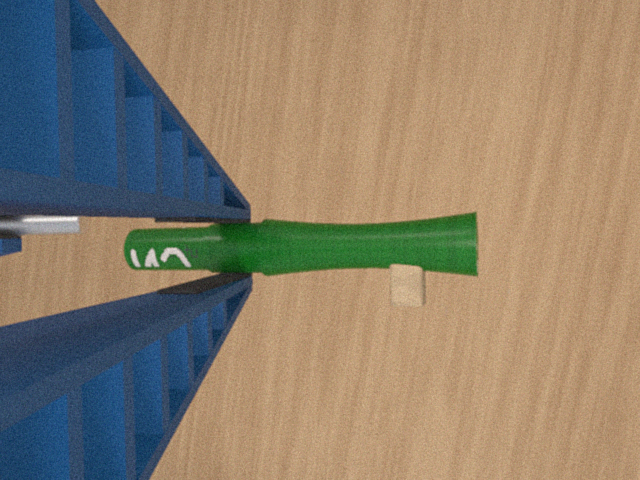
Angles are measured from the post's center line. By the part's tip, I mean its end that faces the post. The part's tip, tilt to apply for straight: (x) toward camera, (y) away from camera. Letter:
x
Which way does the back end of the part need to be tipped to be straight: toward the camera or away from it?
The back end needs to be tipped away from the camera.
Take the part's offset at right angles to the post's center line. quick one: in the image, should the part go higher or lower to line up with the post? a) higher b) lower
a
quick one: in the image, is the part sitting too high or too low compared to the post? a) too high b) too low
b
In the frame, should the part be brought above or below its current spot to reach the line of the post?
Above
